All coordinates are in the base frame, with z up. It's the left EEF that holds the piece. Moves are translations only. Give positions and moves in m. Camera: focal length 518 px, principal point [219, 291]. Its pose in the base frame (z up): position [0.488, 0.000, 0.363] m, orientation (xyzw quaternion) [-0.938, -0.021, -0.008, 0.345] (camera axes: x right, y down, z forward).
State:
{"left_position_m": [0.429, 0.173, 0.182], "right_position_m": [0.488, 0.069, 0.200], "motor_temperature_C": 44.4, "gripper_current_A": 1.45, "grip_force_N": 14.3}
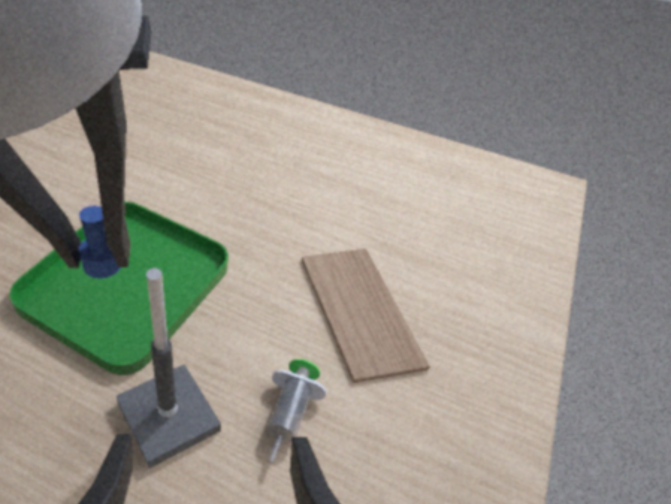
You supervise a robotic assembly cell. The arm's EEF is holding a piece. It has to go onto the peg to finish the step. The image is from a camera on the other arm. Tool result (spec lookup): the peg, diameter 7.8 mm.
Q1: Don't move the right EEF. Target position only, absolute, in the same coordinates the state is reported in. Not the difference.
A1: [0.488, 0.069, 0.200]

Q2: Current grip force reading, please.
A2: 14.3 N
